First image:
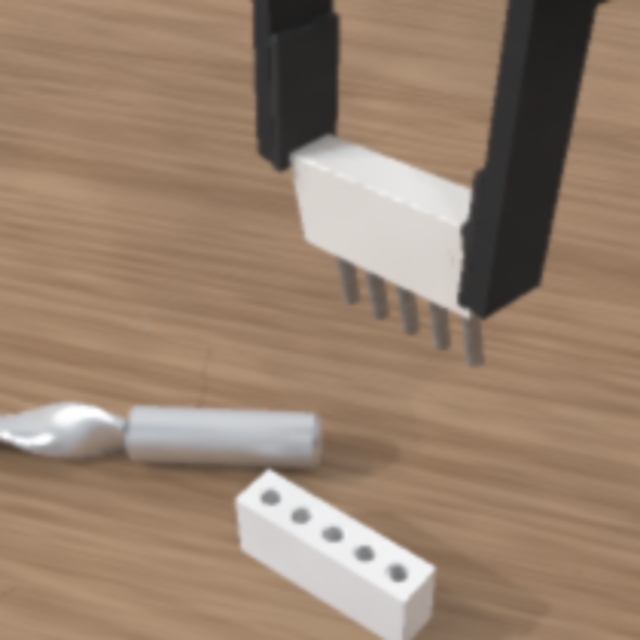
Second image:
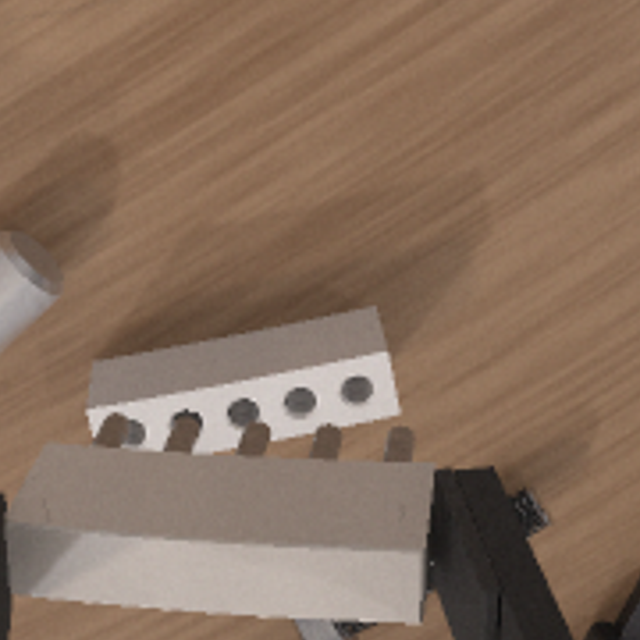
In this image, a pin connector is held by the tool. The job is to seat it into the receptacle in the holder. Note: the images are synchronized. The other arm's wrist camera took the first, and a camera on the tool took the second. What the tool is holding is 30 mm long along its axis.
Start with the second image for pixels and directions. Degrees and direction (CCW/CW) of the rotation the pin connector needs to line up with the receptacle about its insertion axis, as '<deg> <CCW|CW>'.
10 CCW

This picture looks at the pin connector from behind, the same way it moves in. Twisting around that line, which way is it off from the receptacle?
Clockwise.

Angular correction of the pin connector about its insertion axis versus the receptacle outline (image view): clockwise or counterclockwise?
counterclockwise

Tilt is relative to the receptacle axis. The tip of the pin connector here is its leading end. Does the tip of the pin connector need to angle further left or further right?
Further left

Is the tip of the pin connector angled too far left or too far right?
Too far right

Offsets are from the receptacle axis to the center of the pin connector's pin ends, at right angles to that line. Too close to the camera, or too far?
Too close.

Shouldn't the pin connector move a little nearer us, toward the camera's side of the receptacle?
No

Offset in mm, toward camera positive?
18.7 mm

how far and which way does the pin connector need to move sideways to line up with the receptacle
1.5 mm left

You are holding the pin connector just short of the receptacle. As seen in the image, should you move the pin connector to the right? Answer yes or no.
No
